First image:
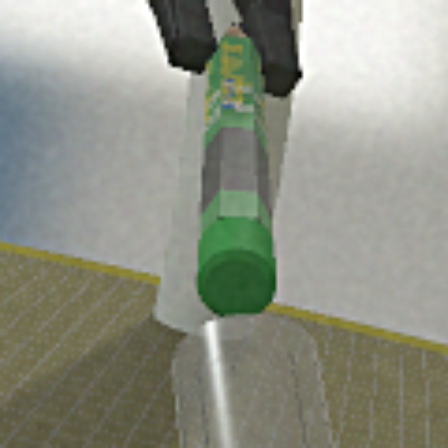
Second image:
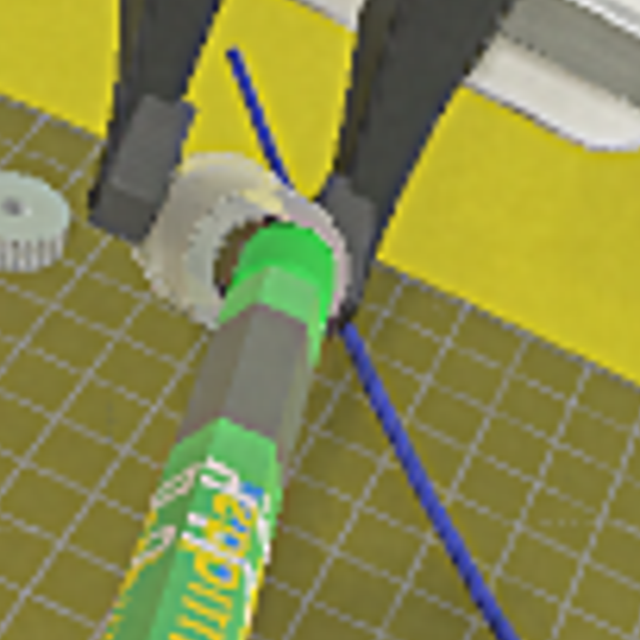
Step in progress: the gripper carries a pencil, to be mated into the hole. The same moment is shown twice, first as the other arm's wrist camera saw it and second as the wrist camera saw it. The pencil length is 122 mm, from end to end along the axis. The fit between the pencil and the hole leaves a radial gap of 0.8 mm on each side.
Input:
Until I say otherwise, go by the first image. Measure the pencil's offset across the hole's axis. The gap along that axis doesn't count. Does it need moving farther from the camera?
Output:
Yes.
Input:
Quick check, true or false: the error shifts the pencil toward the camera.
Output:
True
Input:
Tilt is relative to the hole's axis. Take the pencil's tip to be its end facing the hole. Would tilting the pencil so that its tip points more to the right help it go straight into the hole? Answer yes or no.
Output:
yes
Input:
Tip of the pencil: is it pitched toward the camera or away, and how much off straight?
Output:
Toward, 22.3°
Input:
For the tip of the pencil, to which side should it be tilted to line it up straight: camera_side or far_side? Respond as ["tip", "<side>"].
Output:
["tip", "far_side"]
